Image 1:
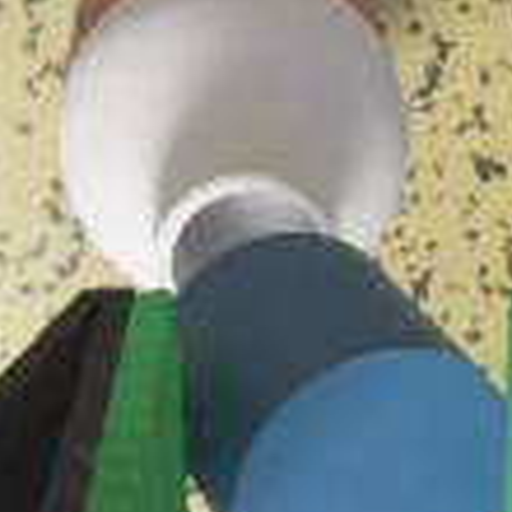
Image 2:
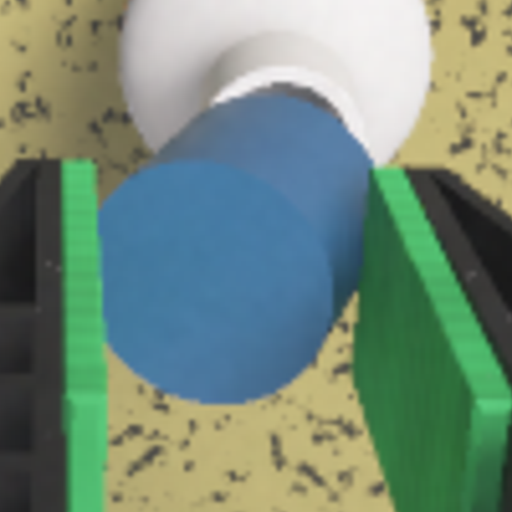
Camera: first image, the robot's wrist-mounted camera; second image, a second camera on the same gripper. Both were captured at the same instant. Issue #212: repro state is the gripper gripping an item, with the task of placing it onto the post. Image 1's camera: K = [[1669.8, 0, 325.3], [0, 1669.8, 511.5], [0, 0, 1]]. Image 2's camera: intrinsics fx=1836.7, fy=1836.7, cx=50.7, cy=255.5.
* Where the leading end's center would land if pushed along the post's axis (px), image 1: [265, 268]
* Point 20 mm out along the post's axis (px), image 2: [288, 239]
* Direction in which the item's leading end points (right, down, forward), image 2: [0.37, -0.34, 0.86]
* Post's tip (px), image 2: [281, 147]
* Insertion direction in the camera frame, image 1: [-0.08, -0.54, 0.84]
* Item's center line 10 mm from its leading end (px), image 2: [233, 250]
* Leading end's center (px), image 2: [270, 205]
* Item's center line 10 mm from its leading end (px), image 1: [334, 430]
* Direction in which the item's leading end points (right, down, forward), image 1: [-0.37, -0.51, 0.78]
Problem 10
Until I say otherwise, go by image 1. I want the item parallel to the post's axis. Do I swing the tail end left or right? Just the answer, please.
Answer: Left
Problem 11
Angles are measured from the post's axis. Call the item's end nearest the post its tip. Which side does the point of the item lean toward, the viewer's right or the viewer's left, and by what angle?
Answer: The viewer's left, 17°
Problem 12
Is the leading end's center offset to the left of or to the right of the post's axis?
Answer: Right
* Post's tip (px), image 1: [248, 265]
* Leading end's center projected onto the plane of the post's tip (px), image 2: [267, 143]
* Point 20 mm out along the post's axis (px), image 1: [263, 398]
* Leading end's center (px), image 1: [277, 357]
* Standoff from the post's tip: 14 mm
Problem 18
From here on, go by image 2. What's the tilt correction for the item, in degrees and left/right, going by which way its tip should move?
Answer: 16° left
